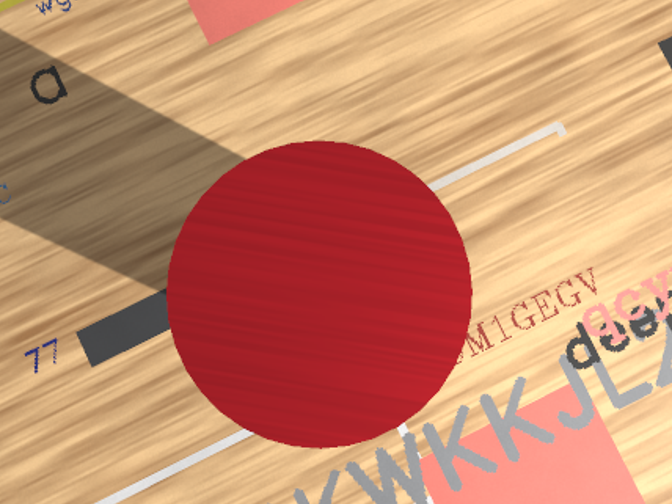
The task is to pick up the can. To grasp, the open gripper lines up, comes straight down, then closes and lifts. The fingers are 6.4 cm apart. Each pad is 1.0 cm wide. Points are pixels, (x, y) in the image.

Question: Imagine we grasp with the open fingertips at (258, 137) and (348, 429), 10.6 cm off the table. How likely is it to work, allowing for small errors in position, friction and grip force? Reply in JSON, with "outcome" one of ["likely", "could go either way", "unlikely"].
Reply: {"outcome": "likely"}
